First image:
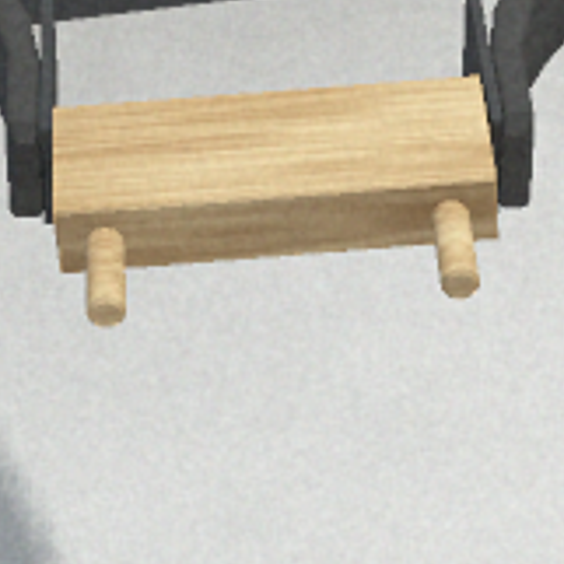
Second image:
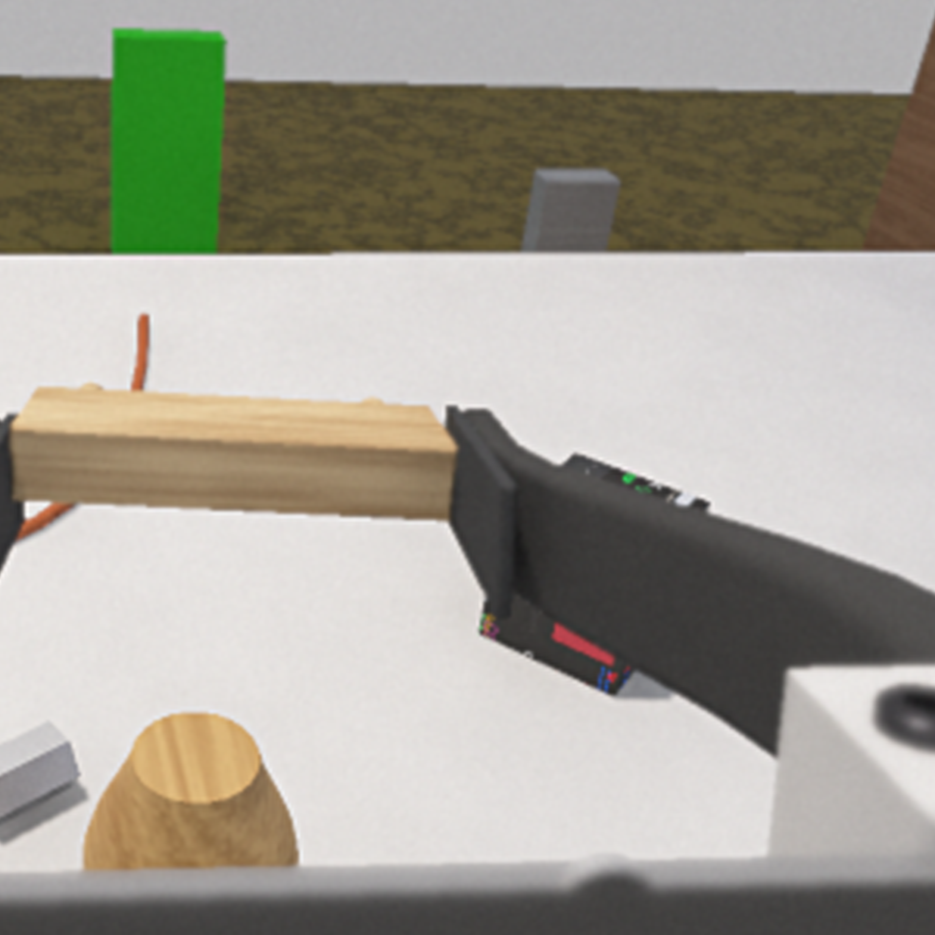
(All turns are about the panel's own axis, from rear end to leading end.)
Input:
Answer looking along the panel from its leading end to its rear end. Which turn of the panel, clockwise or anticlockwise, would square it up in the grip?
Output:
clockwise
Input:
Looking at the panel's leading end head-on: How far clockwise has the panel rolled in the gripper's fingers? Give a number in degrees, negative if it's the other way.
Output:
-4
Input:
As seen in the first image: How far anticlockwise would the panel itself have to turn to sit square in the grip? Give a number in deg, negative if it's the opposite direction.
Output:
-4
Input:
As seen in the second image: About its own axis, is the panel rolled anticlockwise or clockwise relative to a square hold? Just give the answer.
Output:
clockwise
